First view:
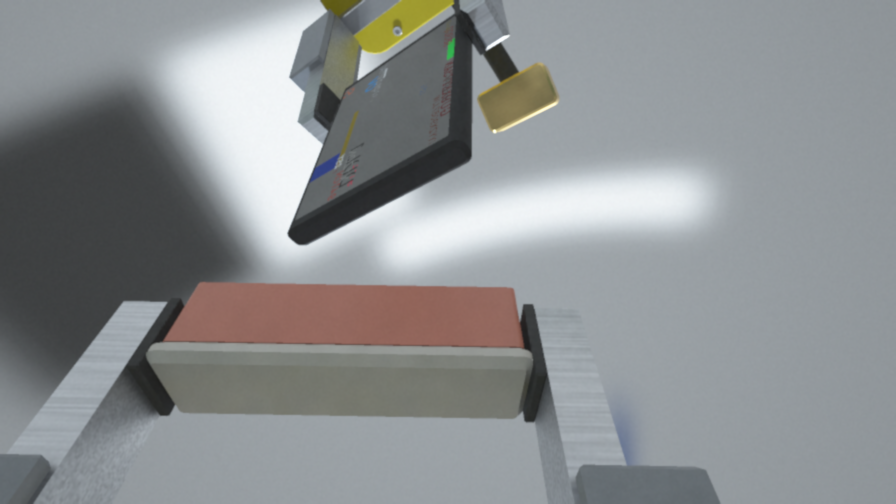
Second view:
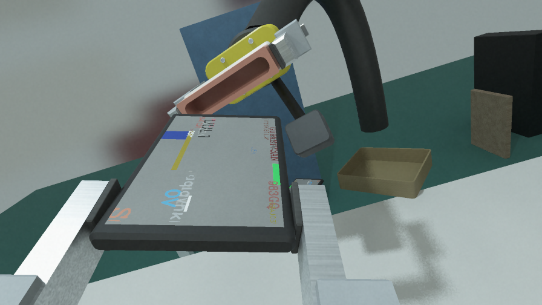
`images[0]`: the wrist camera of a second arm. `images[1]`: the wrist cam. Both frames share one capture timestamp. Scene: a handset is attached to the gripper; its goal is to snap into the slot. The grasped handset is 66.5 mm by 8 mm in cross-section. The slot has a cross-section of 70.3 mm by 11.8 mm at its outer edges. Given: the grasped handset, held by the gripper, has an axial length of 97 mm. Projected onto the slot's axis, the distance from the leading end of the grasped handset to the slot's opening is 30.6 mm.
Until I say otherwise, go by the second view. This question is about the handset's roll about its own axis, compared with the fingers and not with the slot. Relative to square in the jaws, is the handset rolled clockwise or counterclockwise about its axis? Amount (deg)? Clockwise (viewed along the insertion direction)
0 degrees
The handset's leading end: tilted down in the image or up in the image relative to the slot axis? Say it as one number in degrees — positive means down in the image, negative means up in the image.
-5
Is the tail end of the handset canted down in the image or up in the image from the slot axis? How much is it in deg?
5 degrees down
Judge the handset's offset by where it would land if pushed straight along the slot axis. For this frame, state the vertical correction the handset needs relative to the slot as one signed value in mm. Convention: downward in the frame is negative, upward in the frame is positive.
+11.6 mm
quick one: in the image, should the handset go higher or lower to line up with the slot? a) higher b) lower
a
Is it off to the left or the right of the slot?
right
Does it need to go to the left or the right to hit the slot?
left
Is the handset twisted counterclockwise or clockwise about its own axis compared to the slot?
clockwise
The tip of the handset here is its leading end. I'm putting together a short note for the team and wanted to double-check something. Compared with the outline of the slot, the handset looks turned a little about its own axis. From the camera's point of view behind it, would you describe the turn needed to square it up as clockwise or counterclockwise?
Counterclockwise
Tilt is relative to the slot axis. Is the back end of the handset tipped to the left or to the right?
right
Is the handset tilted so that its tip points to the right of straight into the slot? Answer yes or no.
no
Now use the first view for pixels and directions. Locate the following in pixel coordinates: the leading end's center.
(370, 202)
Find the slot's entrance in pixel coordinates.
(359, 311)
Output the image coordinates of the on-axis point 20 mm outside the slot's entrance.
(369, 261)
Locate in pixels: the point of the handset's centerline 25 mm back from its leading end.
(381, 153)
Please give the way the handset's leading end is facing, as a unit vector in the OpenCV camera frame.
[-0.05, 0.73, -0.68]
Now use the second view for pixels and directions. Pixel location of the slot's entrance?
(225, 89)
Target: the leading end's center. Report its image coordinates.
(226, 119)
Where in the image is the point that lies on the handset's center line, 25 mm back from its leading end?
(221, 139)
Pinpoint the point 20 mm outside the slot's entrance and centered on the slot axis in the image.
(218, 96)
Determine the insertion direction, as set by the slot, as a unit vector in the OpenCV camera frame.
[0.09, -0.45, 0.89]
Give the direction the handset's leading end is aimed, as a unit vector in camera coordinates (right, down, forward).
[-0.01, -0.53, 0.85]
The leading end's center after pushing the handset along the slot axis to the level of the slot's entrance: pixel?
(236, 105)
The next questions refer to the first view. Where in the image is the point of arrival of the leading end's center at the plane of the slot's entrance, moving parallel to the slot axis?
(353, 272)
